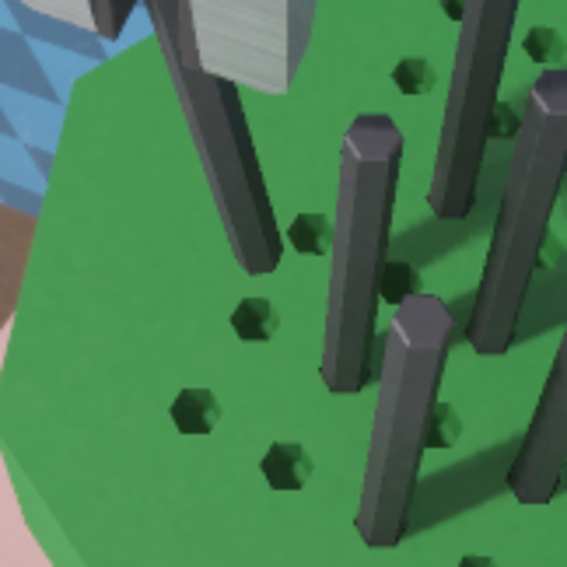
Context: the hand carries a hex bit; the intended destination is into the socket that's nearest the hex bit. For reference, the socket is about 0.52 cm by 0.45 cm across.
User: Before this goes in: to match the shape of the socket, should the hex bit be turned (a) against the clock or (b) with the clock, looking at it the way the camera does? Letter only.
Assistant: b
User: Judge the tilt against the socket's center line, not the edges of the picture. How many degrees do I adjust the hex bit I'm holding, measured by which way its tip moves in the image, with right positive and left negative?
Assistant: -8°
